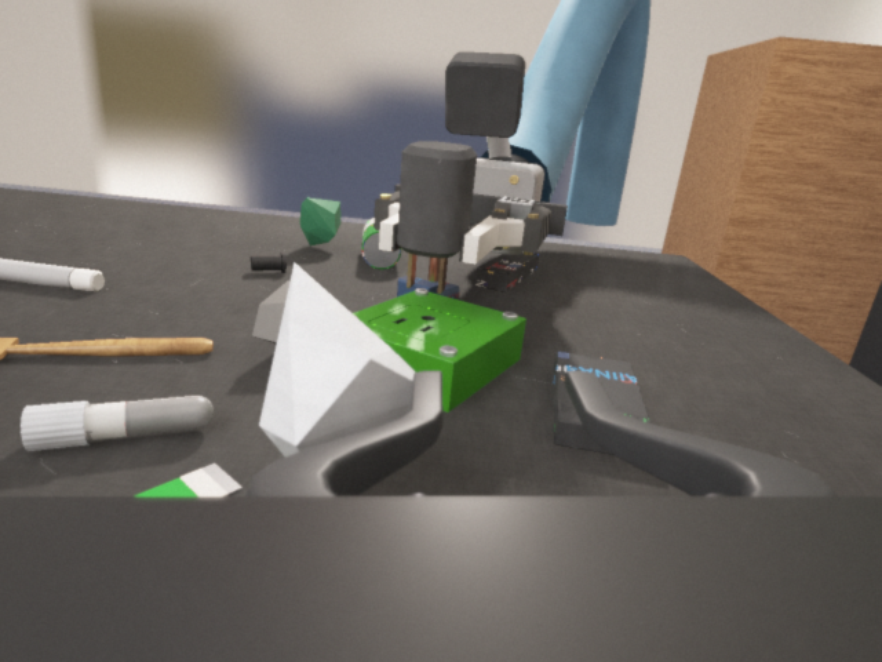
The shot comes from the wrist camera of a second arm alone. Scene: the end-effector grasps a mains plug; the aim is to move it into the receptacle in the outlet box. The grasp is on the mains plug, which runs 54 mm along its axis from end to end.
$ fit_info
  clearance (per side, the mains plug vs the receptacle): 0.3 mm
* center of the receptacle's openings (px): [420, 321]
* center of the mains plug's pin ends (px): [429, 285]
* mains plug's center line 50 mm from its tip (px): [440, 157]
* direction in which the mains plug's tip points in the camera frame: [-0.08, 0.91, 0.41]
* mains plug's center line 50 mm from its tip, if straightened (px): [440, 156]
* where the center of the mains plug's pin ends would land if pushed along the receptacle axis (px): [426, 319]

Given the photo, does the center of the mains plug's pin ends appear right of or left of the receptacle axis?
right

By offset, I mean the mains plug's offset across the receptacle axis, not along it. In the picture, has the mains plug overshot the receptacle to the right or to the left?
It has overshot to the right.

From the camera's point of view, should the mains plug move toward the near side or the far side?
Toward the near side.

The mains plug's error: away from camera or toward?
Away from the camera.

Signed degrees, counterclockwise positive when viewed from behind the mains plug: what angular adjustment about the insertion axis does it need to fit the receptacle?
-17

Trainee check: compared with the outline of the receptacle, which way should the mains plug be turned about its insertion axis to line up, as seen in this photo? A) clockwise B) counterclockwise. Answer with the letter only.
A
